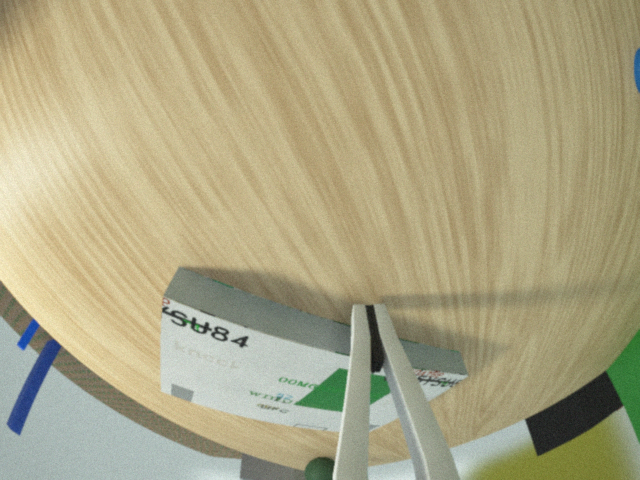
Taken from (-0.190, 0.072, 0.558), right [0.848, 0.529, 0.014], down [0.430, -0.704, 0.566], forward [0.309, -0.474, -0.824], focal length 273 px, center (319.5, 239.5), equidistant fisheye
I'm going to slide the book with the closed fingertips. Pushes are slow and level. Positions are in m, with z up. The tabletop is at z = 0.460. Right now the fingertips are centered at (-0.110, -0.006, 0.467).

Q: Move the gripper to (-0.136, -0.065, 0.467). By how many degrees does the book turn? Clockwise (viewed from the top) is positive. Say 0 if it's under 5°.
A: -20

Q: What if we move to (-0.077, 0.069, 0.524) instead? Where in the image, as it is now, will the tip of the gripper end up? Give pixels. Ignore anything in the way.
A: (577, 323)

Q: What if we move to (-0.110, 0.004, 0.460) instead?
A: (377, 291)
